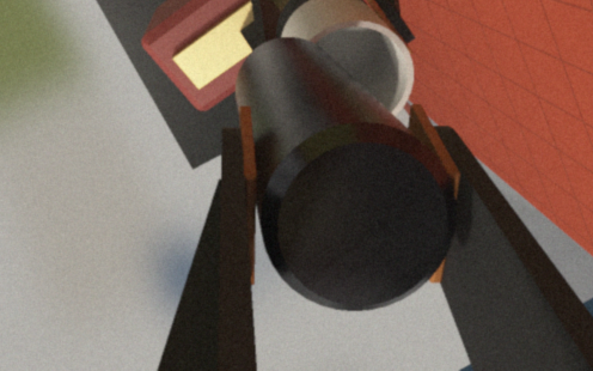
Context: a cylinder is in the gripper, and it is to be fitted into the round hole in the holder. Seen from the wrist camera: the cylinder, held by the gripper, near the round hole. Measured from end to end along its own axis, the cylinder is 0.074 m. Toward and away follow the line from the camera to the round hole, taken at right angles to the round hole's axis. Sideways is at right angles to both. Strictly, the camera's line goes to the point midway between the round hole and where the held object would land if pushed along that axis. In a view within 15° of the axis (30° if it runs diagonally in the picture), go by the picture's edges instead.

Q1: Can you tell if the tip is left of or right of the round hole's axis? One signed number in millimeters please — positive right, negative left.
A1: -16
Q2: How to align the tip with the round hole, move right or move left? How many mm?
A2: Right, 16 mm
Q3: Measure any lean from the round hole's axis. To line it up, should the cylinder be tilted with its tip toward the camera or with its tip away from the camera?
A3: Tilt it 8° with its tip toward the camera.
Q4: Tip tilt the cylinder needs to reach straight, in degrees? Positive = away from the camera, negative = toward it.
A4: -8°
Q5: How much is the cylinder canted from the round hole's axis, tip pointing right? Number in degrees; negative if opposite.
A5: -4
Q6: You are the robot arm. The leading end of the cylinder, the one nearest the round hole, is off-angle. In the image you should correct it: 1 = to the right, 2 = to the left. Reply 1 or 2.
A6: 1
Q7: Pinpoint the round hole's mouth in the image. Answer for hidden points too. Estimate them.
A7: (353, 79)
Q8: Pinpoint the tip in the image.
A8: (287, 87)
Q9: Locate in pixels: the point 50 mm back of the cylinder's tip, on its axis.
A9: (326, 158)
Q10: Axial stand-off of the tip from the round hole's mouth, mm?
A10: 5 mm
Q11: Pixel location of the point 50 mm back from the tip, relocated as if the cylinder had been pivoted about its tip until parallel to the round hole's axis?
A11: (321, 200)
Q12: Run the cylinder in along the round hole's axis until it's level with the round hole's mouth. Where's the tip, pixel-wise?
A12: (285, 80)
